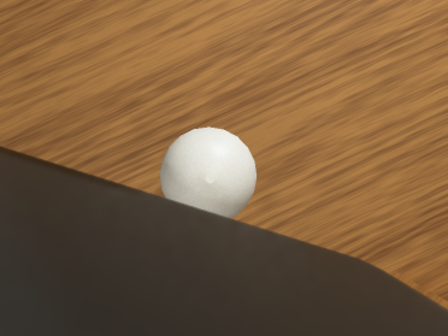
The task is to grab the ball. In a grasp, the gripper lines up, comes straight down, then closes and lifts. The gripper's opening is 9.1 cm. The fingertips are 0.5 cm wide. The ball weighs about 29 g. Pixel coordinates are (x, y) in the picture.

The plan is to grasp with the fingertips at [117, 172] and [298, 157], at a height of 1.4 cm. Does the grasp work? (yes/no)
yes
